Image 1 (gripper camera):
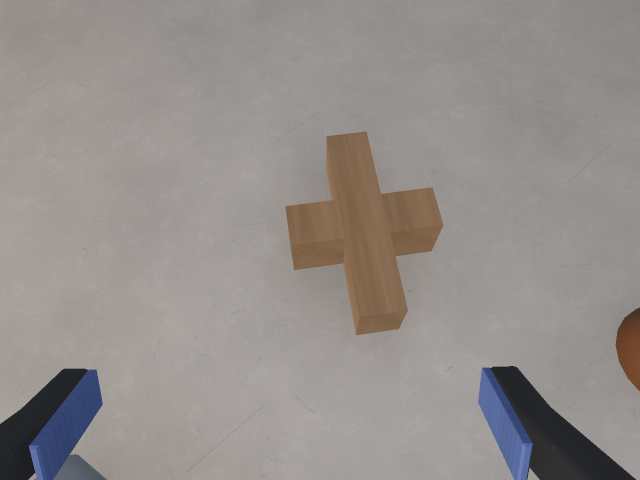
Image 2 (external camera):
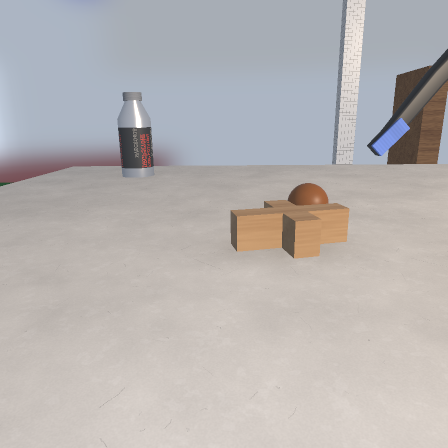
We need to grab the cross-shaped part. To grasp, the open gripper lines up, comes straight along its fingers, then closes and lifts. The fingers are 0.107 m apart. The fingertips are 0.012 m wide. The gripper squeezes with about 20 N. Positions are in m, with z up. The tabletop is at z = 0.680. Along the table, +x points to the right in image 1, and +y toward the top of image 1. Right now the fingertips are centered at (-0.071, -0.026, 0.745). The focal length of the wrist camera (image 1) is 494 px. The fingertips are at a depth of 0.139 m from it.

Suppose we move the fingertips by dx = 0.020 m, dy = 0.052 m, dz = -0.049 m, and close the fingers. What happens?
It's held firmly, and lifts cleanly.

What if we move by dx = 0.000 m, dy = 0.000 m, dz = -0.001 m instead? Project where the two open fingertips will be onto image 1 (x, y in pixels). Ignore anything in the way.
(101, 386) and (478, 385)

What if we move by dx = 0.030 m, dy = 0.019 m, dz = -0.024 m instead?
(226, 341) and (540, 339)
